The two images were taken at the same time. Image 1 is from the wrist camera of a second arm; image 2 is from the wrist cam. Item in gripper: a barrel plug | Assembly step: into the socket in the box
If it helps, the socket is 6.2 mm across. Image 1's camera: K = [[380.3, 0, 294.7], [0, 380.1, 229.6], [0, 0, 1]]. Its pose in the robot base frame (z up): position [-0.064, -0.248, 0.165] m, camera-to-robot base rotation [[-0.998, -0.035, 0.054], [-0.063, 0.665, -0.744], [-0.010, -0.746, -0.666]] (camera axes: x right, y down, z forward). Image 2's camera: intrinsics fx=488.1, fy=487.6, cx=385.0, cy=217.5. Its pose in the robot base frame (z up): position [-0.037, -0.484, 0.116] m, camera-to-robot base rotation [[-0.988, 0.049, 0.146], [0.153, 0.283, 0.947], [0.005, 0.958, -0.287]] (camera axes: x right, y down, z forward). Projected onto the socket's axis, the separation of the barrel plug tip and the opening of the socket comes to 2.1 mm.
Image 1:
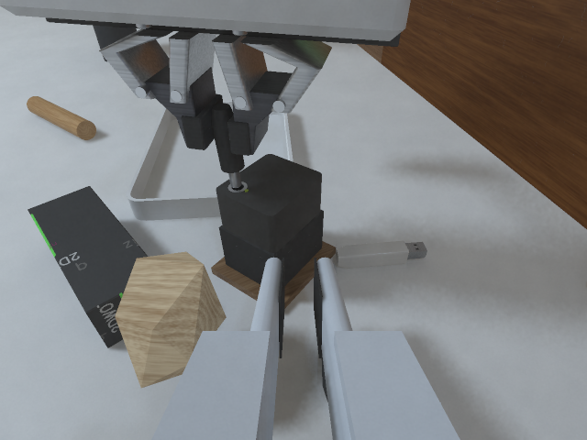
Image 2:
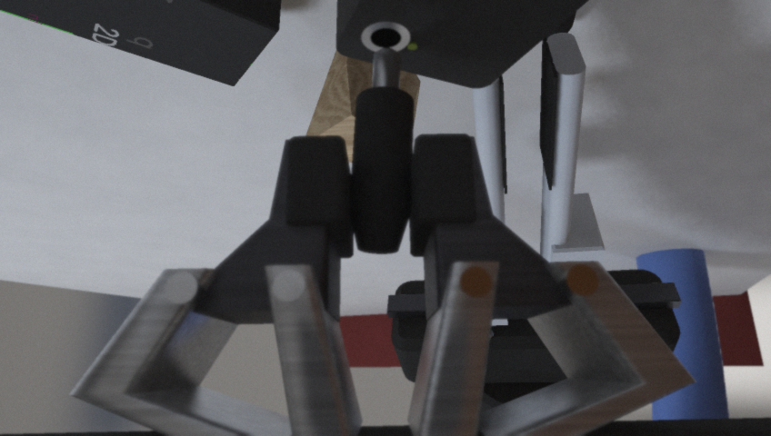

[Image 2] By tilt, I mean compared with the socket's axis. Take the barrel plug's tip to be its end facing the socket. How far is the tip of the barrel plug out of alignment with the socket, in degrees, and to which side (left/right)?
3 degrees, right
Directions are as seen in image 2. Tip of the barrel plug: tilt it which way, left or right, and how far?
3° to the left
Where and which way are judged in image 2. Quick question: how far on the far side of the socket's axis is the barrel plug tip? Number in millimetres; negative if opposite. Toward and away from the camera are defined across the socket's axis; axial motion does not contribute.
2
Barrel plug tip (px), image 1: (236,185)
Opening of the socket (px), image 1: (237,186)
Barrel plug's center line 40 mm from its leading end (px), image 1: (221,108)
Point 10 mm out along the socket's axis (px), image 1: (235,169)
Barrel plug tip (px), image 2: (387,53)
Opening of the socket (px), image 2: (385,38)
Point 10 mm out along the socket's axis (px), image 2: (386,82)
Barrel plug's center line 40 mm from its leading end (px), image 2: (378,246)
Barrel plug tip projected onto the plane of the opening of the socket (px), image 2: (387,44)
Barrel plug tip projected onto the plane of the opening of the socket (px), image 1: (236,189)
